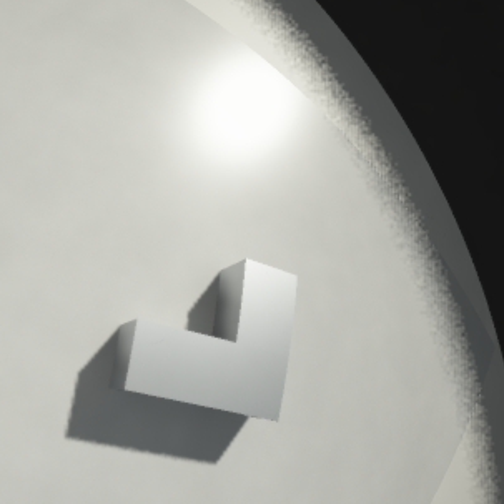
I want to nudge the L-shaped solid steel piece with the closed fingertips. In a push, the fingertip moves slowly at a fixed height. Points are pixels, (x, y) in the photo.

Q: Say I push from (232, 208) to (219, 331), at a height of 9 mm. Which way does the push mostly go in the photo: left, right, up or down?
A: down

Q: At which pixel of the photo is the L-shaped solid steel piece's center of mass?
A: (219, 351)

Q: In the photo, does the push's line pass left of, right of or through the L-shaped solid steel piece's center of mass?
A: Through it

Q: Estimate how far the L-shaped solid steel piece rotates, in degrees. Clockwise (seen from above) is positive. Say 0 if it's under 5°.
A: 0
